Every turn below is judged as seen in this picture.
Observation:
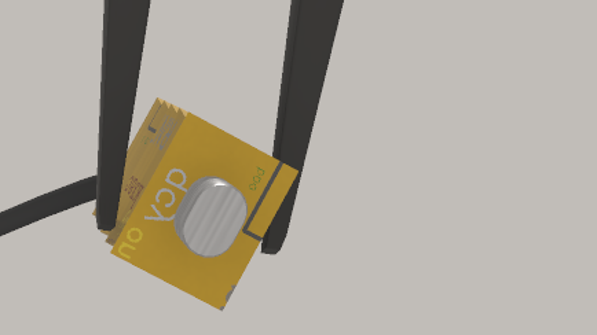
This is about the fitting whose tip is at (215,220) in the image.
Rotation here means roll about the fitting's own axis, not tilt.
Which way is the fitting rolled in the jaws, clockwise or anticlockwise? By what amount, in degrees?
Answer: 19° clockwise

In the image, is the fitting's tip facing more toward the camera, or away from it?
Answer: toward

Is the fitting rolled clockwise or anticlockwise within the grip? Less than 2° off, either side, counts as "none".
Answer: clockwise
